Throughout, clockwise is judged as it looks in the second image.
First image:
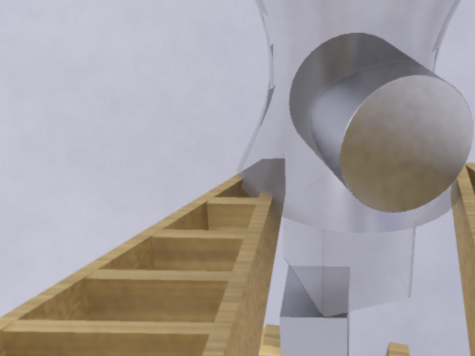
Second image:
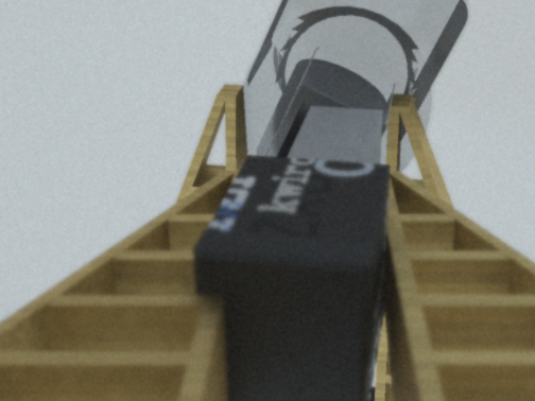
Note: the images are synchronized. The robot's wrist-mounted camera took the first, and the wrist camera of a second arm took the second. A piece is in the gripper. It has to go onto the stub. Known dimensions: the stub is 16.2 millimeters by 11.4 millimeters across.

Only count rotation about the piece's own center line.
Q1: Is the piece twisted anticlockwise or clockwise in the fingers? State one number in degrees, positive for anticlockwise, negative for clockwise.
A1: -24

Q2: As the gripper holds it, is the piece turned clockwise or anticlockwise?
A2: clockwise

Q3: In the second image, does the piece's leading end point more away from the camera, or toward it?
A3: toward
